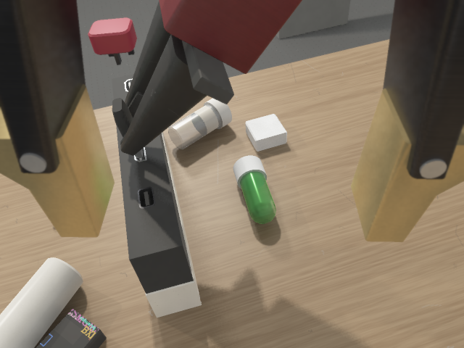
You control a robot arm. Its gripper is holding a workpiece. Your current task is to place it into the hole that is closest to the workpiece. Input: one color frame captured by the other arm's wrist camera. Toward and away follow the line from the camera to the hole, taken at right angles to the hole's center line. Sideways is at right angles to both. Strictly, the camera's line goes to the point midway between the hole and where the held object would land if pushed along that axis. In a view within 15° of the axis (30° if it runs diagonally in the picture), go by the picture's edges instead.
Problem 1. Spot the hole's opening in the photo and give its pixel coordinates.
[139, 152]
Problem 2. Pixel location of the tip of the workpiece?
[139, 150]
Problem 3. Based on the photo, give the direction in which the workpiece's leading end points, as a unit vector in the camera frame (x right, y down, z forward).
[0.18, 0.68, 0.71]
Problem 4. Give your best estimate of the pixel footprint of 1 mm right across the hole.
1.7
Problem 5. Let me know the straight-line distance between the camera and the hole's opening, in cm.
24.7 cm
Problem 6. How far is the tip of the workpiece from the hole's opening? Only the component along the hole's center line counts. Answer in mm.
1.4 mm
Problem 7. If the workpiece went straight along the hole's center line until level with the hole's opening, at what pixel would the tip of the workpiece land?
[139, 152]
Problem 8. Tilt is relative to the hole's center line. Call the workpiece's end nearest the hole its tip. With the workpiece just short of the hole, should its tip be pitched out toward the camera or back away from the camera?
Back away from the camera
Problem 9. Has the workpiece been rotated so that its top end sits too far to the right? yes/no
no
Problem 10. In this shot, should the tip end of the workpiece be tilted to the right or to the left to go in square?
It should be tilted to the left.
